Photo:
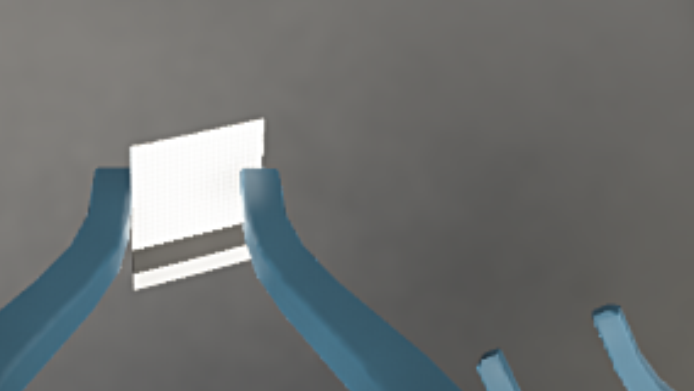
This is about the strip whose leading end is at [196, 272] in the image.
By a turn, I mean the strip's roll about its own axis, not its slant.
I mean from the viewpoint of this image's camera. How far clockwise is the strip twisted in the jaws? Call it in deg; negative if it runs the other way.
-25
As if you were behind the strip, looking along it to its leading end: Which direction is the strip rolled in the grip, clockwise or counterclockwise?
counterclockwise
